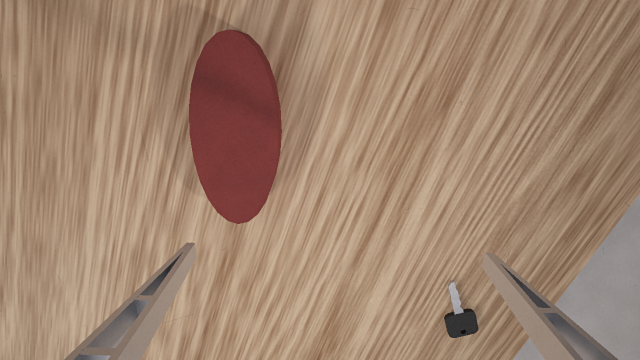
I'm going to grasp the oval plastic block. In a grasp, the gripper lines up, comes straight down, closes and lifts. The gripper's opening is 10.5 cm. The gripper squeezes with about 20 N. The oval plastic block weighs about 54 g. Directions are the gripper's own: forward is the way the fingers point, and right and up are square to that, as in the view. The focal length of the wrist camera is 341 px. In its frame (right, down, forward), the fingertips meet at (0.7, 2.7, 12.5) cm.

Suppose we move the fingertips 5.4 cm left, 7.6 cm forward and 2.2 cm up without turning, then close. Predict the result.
It's held firmly, and lifts cleanly.

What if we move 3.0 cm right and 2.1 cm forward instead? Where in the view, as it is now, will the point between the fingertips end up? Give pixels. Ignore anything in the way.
(407, 228)

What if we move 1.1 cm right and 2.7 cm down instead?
(364, 312)

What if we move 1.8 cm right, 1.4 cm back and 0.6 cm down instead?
(396, 295)

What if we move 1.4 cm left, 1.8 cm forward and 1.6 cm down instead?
(303, 260)

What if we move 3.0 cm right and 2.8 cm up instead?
(433, 185)

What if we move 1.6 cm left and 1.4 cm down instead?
(297, 284)

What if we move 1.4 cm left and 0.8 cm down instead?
(300, 272)

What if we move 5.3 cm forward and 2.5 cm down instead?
(332, 237)
